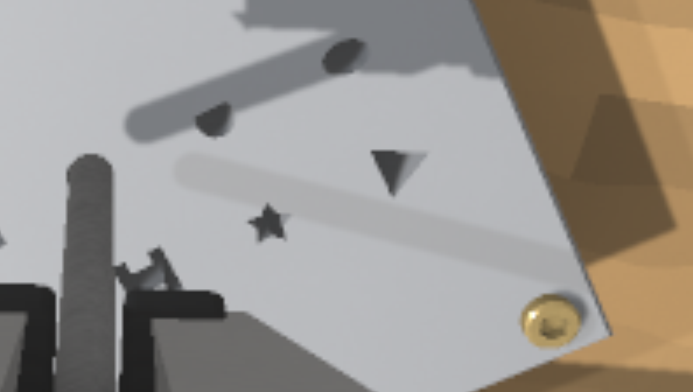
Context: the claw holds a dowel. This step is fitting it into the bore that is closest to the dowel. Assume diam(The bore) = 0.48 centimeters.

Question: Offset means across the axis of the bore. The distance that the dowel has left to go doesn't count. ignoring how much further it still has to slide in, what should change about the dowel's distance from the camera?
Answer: make it farther
